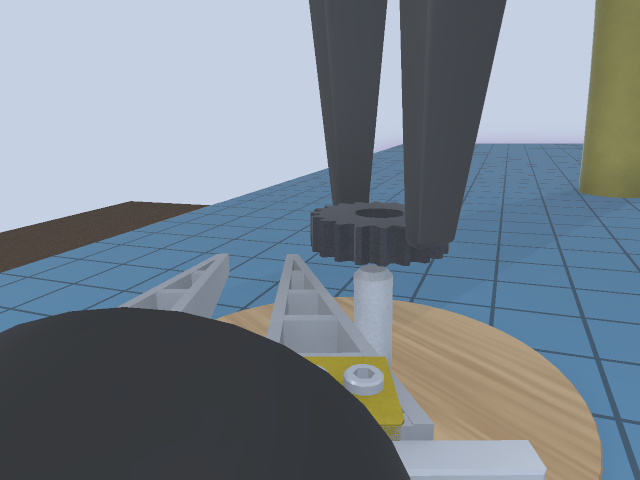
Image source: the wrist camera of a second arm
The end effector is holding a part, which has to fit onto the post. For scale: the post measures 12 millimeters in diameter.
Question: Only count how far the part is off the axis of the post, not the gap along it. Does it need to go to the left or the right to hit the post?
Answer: left
